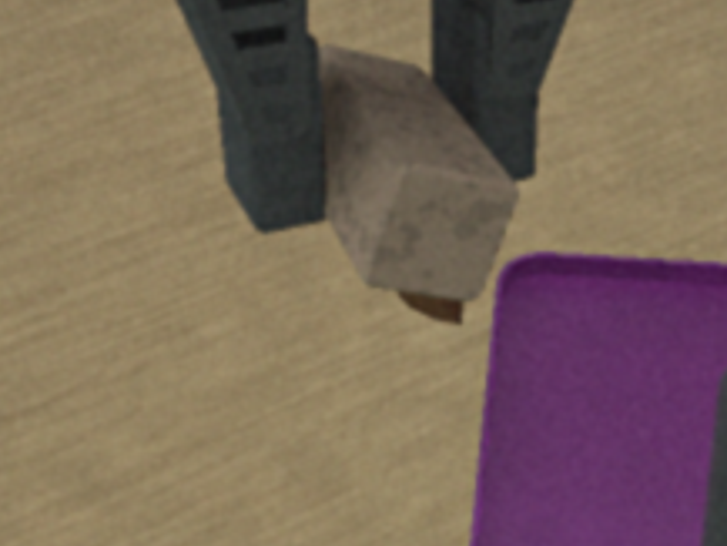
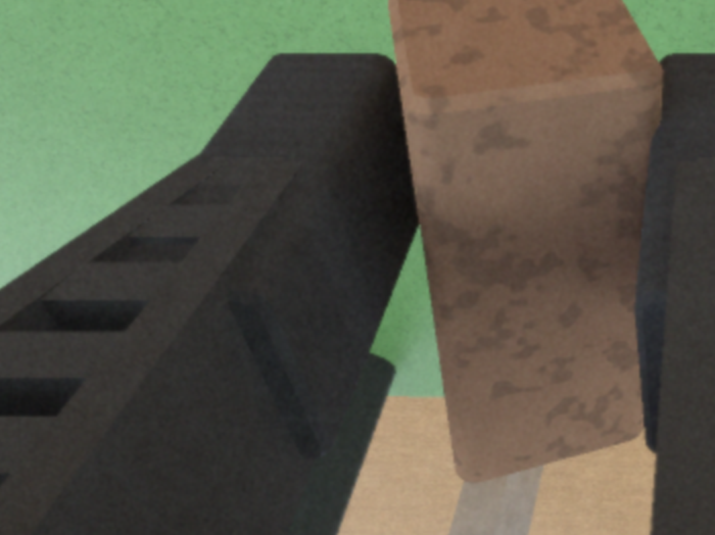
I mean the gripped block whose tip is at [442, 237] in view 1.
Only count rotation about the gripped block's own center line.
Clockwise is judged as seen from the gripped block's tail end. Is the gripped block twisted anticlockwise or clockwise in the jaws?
Anticlockwise
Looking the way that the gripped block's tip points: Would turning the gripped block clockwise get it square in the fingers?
Yes
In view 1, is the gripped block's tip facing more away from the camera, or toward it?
Toward
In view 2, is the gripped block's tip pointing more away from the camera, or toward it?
Away
